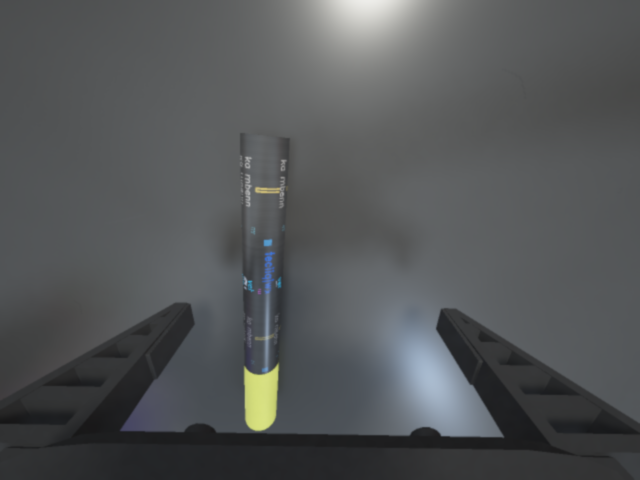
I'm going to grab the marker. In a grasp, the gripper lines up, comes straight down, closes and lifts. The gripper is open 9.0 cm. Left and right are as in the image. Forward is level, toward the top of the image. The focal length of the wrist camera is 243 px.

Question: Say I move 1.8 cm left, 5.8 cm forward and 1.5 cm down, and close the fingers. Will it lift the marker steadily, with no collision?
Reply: Yes.

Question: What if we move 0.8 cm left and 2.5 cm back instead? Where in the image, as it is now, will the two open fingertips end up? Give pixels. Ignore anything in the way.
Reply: [184, 363] and [406, 367]

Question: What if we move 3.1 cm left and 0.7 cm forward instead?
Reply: [100, 296] and [354, 302]

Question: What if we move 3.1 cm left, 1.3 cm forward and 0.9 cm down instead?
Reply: [115, 270] and [352, 276]
